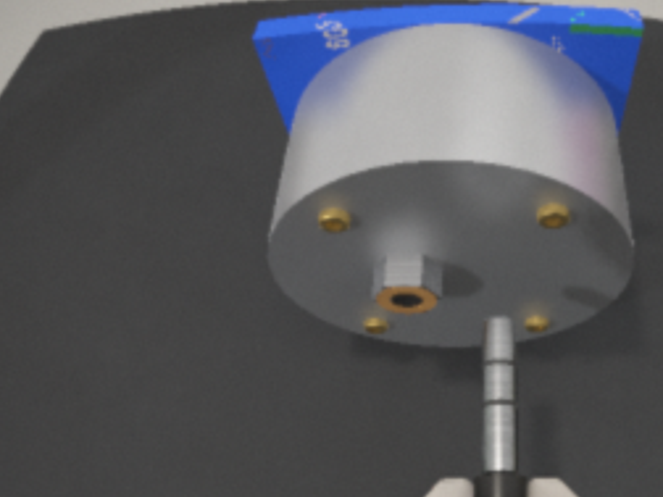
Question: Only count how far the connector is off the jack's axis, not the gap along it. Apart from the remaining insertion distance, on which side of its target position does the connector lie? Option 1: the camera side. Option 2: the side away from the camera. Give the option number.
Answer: 1

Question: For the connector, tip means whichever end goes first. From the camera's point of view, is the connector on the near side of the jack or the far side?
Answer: The near side.

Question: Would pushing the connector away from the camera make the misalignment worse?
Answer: No

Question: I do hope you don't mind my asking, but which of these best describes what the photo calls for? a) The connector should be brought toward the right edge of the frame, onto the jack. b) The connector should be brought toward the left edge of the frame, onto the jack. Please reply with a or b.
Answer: b
